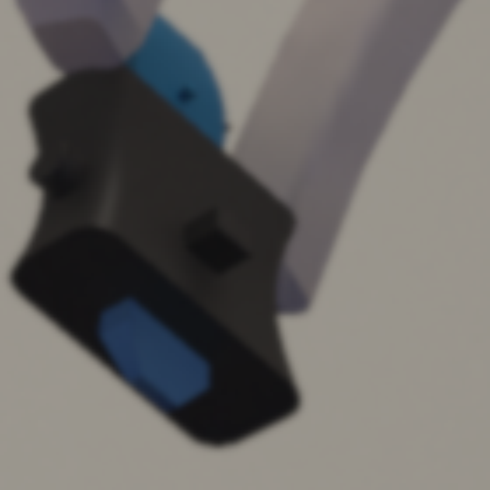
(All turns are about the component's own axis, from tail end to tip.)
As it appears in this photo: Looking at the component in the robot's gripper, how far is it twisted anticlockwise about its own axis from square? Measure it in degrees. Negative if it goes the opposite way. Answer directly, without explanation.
16
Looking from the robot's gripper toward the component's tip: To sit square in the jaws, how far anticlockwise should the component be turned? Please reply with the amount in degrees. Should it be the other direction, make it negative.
16
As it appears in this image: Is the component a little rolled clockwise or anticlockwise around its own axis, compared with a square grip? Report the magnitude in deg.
anticlockwise, 16 degrees
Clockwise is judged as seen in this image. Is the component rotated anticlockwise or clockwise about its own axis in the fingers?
anticlockwise
